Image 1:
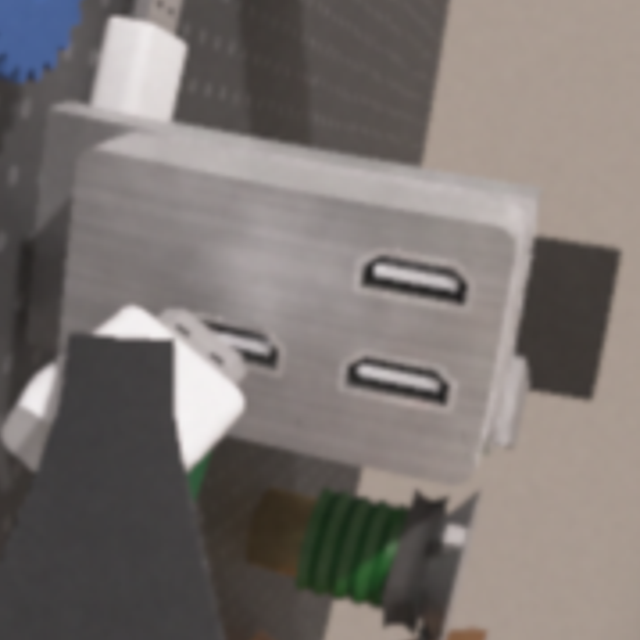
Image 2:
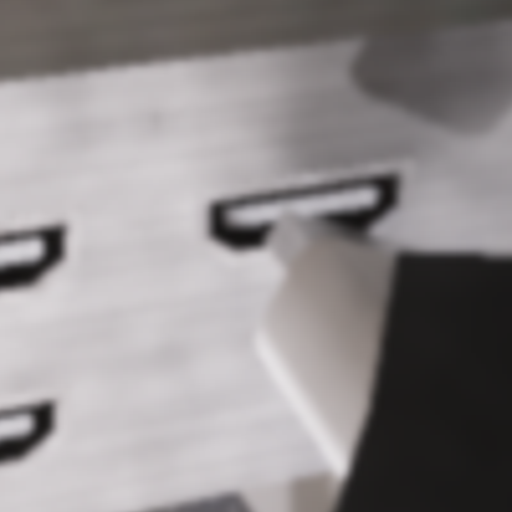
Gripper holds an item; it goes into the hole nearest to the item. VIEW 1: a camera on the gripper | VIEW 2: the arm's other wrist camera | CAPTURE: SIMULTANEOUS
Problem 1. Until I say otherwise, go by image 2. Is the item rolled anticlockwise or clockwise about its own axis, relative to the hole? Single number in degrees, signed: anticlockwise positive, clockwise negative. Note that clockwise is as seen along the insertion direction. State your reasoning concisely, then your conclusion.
Across its leading end, its midline runs from (332, 287) to (361, 230)
Matched to the hole, that would run from (346, 287) to (348, 230)
So it's rolled about 28° clockwise
So: -28
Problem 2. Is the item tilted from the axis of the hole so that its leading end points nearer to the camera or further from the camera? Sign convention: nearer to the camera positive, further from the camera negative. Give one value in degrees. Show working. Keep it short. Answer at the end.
If it were straight, the item would be seen about 42° from end-on
It's seen about 37° from end-on
Its back end leans 42 - 37 = 5° nearer to the camera, so its leading end points further from the camera
So: -5
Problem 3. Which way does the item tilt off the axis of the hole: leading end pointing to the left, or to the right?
left
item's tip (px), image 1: (206, 342)
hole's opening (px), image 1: (230, 342)
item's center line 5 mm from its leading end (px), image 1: (189, 357)
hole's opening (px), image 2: (304, 213)
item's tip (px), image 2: (347, 258)
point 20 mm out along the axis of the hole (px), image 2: (380, 399)
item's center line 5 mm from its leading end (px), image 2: (373, 292)
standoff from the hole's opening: 4.4 mm
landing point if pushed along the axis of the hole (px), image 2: (331, 221)
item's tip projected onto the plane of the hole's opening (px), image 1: (216, 332)
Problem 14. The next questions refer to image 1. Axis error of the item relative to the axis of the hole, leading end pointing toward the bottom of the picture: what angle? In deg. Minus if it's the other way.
-8
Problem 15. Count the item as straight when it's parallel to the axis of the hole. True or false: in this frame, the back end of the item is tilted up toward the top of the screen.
False
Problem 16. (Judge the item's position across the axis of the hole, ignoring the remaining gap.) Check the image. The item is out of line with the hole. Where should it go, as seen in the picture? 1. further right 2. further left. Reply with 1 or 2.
1
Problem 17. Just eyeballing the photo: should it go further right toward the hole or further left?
It should go further right.
